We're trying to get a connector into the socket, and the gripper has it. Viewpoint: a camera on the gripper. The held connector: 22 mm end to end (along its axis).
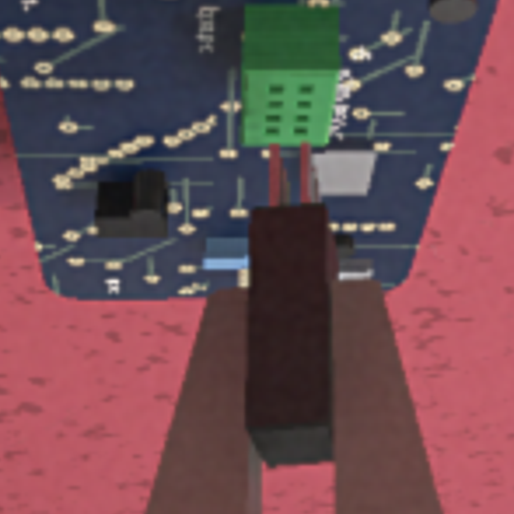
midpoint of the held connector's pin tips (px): (295, 163)
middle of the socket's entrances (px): (287, 111)
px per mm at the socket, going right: 11.4
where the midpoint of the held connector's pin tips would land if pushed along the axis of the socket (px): (295, 112)

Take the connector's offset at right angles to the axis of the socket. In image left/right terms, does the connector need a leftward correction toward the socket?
Yes

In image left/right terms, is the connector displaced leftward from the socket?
No

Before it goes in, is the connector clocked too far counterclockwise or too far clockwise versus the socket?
counterclockwise

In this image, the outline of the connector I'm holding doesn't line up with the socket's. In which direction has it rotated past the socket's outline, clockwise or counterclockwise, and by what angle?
Counterclockwise, 9.8°.

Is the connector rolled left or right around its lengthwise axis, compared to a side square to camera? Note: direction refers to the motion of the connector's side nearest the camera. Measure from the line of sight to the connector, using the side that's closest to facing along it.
left
